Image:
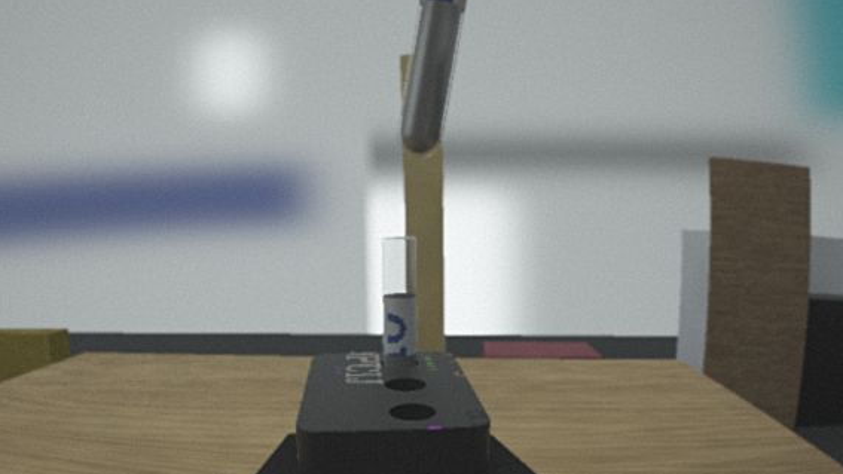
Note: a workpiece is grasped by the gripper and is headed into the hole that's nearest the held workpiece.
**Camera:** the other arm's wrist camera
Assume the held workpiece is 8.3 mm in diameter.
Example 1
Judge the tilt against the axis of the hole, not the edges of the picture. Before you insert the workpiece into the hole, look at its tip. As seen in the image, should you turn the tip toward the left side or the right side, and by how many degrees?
The right side, 11 degrees
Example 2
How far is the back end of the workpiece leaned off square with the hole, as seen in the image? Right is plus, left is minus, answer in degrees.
11°
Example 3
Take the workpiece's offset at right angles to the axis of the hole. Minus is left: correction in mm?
-0.9 mm
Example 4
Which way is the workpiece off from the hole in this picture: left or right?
right
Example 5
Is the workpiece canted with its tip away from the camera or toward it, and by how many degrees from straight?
Tip away from the camera, 3°
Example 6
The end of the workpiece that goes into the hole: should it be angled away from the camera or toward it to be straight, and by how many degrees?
Toward the camera, 3°
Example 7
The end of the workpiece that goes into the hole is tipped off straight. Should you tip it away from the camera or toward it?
toward
